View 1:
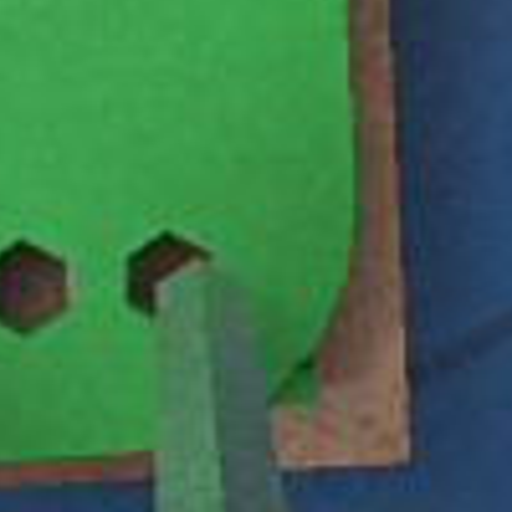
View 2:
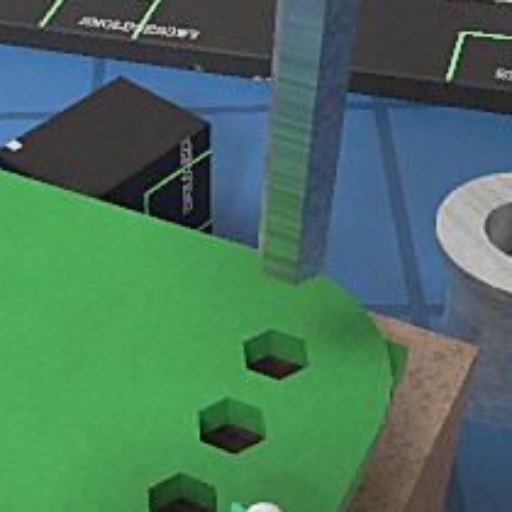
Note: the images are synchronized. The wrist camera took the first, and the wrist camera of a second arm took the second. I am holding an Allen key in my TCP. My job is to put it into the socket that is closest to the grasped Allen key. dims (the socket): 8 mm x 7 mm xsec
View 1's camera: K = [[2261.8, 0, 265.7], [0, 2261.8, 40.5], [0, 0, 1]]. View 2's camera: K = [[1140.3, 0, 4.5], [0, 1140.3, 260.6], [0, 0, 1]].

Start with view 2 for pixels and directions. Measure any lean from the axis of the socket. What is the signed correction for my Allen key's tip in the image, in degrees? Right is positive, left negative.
2°

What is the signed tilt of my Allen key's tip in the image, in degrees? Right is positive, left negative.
-2°

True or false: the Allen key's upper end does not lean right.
false

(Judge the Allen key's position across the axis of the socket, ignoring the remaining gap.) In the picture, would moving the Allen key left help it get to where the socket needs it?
Yes

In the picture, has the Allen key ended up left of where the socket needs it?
No

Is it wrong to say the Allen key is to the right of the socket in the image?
No

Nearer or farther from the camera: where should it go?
nearer

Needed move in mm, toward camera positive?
2.1 mm
